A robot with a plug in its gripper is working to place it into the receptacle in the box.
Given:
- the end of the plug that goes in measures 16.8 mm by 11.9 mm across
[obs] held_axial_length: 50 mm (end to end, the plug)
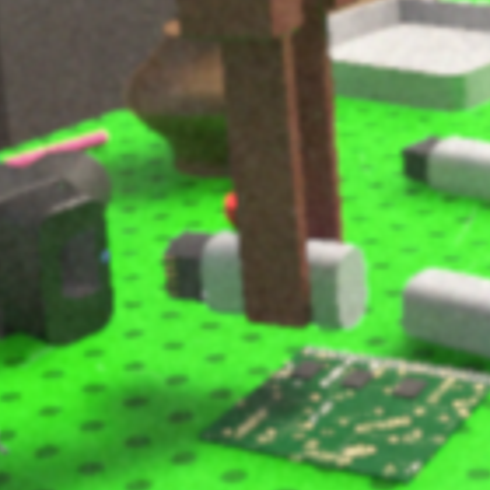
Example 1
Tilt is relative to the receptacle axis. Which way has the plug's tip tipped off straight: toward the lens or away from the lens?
Toward the lens, by 13°.
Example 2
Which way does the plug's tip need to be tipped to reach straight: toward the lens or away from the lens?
Away from the lens, by 13°.
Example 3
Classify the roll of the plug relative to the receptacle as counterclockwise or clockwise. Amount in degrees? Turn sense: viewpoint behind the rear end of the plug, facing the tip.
1 degree clockwise
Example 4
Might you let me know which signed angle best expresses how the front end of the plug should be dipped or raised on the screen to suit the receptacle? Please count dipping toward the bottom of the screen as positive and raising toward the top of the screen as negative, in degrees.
-9°
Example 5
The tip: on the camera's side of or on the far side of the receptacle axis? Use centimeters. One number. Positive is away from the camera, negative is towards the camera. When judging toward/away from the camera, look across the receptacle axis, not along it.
0.21
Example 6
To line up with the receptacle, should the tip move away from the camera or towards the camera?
Towards
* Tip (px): (175, 268)
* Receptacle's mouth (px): (79, 266)
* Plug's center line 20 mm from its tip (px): (244, 276)
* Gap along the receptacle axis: 3.27 cm
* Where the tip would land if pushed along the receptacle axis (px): (92, 243)
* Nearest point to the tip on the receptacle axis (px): (162, 292)
